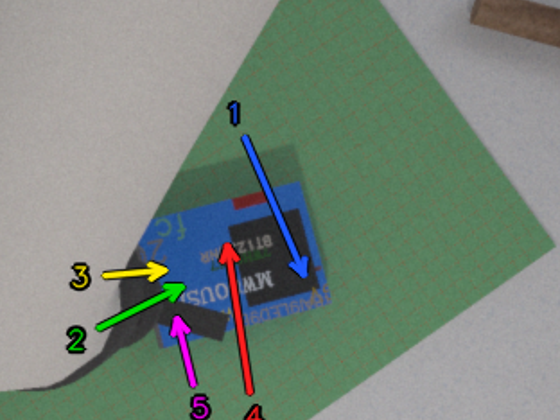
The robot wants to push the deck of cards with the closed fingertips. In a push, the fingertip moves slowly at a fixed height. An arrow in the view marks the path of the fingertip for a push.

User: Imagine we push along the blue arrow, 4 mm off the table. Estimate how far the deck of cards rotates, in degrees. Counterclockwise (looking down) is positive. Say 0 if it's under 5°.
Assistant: -49
